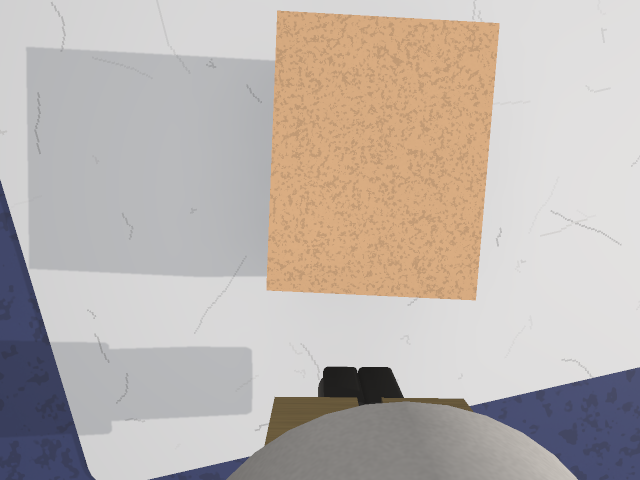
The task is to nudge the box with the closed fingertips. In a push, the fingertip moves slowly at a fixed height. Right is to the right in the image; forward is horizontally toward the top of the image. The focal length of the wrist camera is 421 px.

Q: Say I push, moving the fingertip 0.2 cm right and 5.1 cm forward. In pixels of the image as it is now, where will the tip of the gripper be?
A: [365, 244]

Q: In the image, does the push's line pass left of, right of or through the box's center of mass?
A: Through it

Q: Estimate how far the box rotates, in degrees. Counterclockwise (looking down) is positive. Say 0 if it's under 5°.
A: 0

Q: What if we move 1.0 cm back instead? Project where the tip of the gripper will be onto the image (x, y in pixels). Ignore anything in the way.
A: [356, 432]

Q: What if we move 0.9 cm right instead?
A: [384, 403]

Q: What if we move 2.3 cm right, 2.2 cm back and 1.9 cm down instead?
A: [413, 437]

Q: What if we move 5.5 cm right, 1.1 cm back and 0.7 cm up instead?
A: [535, 447]
